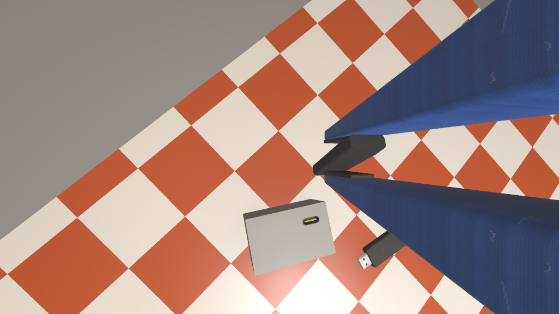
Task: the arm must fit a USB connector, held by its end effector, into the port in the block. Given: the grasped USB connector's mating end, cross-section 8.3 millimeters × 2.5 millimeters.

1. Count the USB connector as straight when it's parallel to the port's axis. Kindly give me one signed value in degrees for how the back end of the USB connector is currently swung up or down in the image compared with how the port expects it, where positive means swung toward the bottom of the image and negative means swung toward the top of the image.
-10°
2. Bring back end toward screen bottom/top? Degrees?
Toward screen bottom, 10°
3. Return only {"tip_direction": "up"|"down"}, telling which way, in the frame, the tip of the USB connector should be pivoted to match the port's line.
{"tip_direction": "up"}
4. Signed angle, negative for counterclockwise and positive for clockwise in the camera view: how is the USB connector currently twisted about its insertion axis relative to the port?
10°
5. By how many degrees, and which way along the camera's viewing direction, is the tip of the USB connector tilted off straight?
3° away from the camera
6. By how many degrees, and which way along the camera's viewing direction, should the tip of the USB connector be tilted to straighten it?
3° toward the camera
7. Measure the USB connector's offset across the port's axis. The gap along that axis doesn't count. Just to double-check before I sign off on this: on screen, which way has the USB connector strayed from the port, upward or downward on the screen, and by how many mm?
Upward, 24.7 mm
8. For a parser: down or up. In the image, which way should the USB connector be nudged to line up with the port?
down
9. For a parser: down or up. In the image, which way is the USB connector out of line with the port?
up
